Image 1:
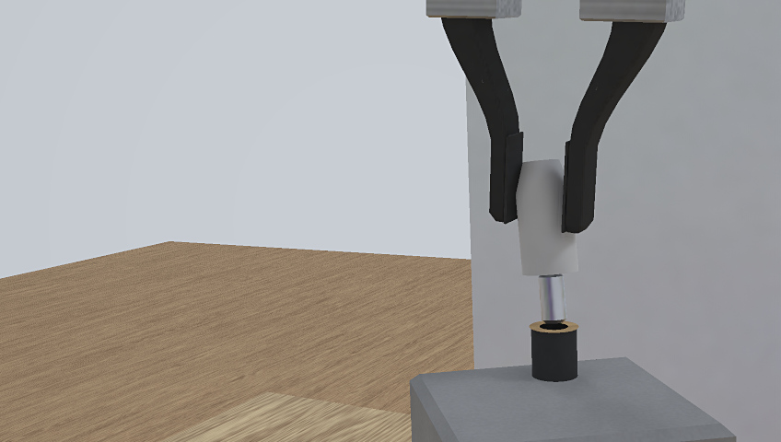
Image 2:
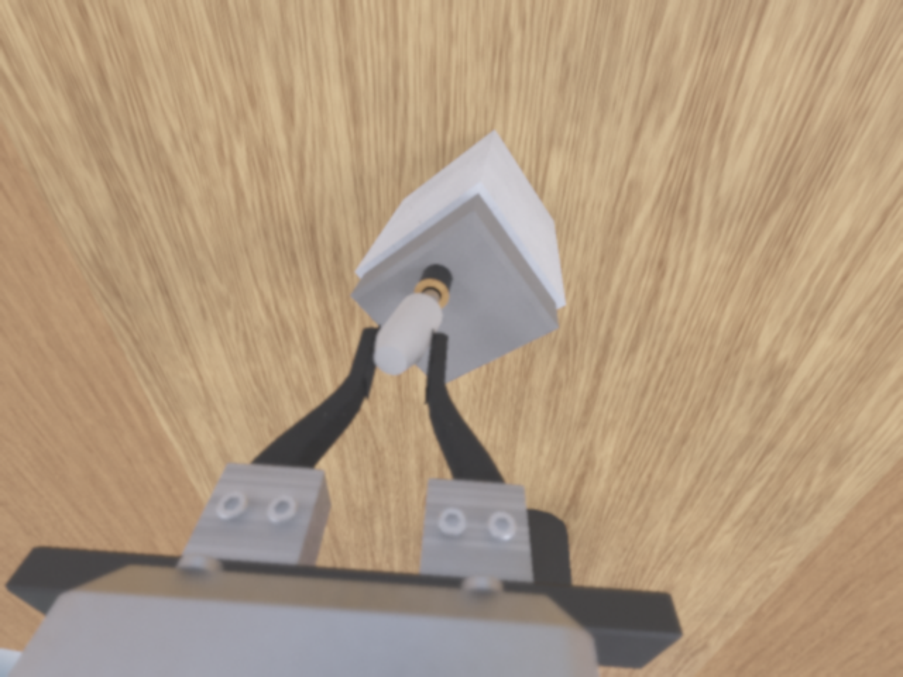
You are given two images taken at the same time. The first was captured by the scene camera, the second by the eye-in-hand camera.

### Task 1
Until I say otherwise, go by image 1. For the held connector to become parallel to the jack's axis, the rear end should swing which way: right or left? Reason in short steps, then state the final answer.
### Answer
Tip at (554, 322)
30 mm back along its center line: (543, 186)
If it were straight, that would be at (552, 186)
The difference has a component of 9.1 px left
At about 4.67 px/mm, that's 9.1 / 4.67 = 1.9 mm
Its rear end leans asin(1.9 / 30) = 4° that way, so its tip points right
=> Right
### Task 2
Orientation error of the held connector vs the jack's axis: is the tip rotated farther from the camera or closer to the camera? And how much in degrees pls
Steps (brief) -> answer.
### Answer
If it were straight, the held connector would be seen about 76° from end-on
It's seen about 83° from end-on
Its rear end leans 83 - 76 = 7° farther from the camera, so its tip points closer to the camera
=> Closer, 7 deg
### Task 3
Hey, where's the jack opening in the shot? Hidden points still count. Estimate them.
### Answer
(553, 326)
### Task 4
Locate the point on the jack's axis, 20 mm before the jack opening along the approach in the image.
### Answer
(552, 236)
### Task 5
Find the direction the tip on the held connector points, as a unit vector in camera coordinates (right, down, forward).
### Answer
[0.09, 1.00, 0.01]
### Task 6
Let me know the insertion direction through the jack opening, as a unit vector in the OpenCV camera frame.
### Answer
[0.04, 0.99, 0.14]
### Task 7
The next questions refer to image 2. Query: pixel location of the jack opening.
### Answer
(431, 295)
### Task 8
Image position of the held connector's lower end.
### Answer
(431, 297)
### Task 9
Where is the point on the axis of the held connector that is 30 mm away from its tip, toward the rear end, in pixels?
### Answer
(398, 348)
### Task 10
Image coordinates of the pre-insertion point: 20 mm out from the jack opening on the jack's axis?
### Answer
(418, 332)
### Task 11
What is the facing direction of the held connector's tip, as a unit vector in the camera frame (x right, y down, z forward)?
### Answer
[0.23, -0.50, 0.84]
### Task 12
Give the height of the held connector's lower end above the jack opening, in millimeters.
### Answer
0.9 mm
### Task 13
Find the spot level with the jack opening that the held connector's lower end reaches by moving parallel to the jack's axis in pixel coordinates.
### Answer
(432, 295)
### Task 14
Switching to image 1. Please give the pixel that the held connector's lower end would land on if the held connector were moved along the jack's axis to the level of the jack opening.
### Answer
(554, 326)
